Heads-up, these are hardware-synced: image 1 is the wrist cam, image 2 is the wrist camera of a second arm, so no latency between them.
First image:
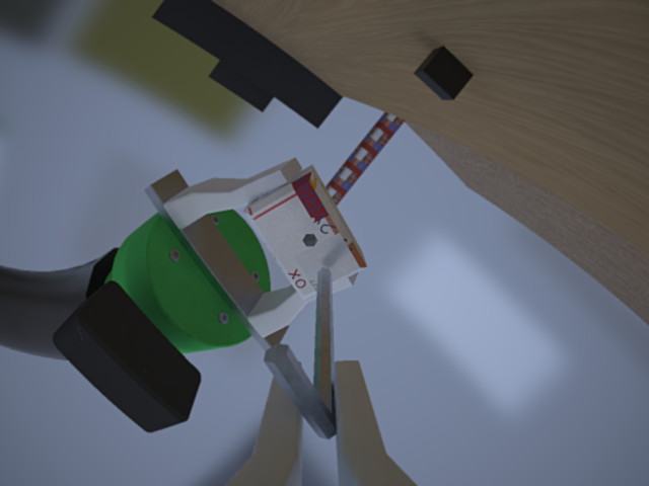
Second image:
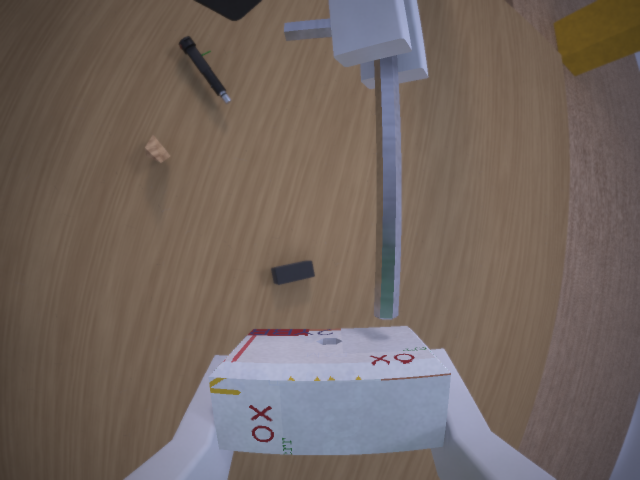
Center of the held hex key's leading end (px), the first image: (324, 273)
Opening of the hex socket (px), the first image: (310, 240)
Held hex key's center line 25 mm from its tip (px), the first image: (324, 321)
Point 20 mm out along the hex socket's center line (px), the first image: (309, 267)
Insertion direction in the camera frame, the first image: [-0.02, -0.37, 0.93]
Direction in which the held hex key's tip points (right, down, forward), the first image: [0.00, -0.42, 0.91]
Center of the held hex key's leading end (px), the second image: (385, 316)
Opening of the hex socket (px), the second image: (329, 341)
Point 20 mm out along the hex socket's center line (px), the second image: (327, 234)
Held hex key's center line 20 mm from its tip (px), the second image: (389, 207)
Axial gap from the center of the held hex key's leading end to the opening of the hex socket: 5 mm
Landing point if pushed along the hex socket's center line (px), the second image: (385, 340)
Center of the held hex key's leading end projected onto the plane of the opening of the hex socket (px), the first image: (324, 267)

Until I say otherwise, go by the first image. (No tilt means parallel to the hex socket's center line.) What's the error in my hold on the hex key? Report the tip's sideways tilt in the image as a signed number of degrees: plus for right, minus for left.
2°

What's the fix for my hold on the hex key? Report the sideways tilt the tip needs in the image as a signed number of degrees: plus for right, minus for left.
-2°

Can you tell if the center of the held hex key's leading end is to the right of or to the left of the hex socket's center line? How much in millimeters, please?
4 mm right

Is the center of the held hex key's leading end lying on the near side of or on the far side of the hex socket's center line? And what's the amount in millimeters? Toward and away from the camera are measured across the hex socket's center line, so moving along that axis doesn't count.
10 mm to the far side

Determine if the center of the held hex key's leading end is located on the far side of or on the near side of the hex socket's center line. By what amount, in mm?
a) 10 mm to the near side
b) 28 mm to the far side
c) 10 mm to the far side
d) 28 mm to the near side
c

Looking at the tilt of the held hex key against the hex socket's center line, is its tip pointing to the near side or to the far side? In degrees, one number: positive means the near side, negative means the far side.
3
